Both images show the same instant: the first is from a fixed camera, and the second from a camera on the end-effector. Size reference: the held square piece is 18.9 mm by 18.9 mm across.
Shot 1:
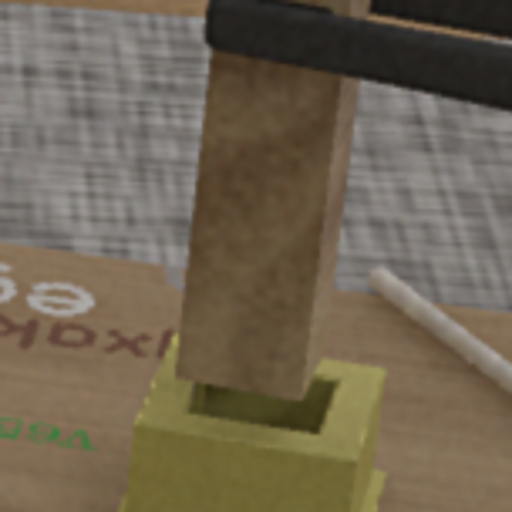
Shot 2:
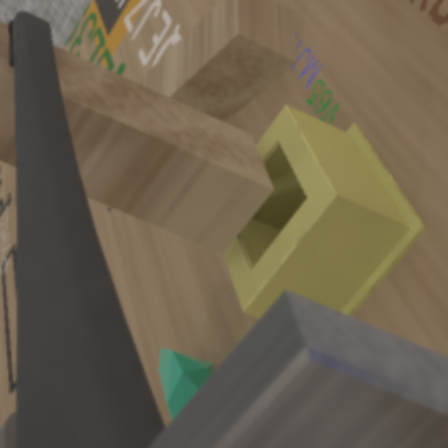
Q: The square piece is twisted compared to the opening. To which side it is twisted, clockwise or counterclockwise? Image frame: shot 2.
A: Clockwise
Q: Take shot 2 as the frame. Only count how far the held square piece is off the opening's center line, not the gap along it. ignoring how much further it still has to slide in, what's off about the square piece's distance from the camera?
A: it's too far
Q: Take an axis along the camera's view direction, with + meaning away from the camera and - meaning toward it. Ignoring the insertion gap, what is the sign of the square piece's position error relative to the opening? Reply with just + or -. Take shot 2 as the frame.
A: +
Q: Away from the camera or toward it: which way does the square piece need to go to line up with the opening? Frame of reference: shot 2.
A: toward
